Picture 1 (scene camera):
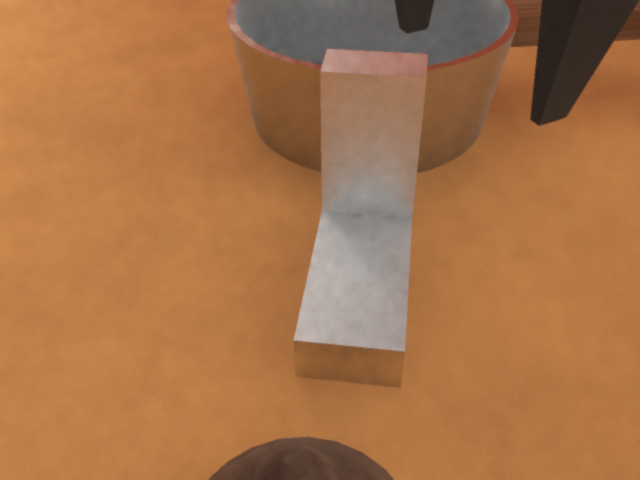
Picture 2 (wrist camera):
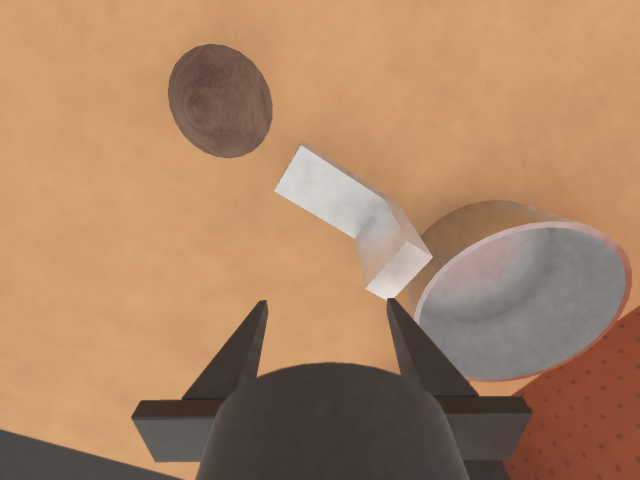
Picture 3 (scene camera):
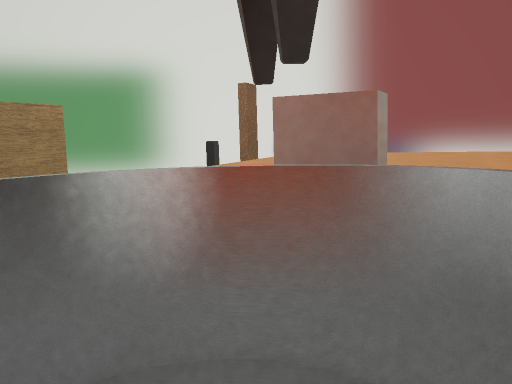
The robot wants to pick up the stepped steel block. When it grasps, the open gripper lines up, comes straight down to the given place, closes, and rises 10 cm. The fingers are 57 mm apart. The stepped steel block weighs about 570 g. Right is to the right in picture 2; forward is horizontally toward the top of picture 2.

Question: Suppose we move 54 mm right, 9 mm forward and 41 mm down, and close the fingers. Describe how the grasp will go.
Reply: A finger hits the stepped steel block on the way in.

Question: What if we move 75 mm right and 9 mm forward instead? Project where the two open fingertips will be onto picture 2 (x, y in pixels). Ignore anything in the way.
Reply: [428, 291] and [552, 289]

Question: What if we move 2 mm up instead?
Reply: [267, 308] and [387, 306]

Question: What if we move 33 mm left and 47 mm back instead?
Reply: [216, 372] and [318, 370]
